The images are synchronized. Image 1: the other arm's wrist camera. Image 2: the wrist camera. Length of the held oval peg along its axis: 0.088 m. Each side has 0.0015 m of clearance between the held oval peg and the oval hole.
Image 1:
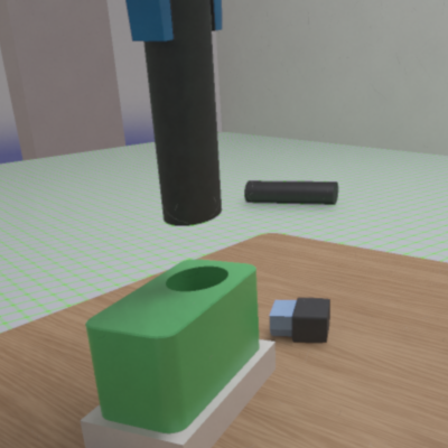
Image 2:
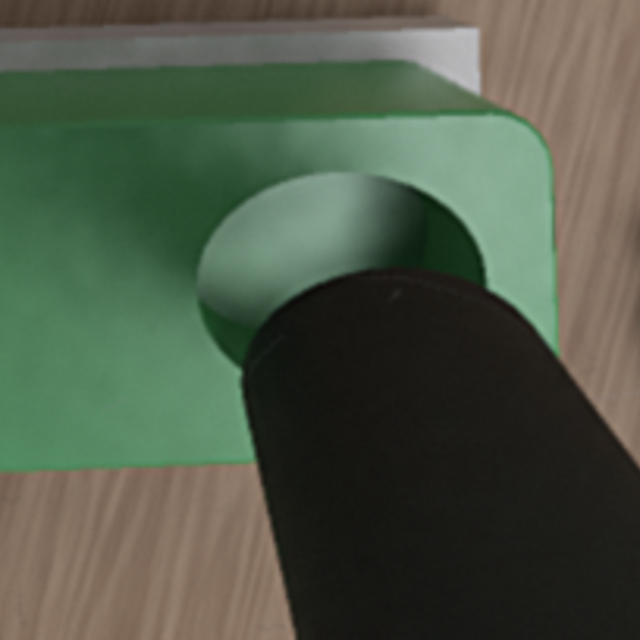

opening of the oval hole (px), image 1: [197, 278]
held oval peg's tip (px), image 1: [193, 213]
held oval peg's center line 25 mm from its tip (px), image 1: [187, 149]
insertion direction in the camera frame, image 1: [0.06, 0.90, 0.43]
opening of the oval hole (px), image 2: [342, 286]
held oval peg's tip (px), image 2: [397, 382]
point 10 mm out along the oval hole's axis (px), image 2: [364, 312]
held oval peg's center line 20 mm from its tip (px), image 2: [441, 478]
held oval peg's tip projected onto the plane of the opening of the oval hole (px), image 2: [331, 297]
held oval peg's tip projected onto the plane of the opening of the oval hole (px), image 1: [198, 279]

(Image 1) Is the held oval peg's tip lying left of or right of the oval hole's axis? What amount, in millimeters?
0.5 mm right

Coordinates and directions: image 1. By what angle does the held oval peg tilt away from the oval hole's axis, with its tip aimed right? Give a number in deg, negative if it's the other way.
-0.2

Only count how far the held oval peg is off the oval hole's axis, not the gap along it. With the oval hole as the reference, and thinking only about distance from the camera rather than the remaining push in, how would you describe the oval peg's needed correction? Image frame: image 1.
Further from the camera

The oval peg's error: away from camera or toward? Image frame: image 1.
Toward the camera.

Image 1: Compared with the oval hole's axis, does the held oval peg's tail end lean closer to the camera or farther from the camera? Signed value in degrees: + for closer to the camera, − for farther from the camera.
5.4
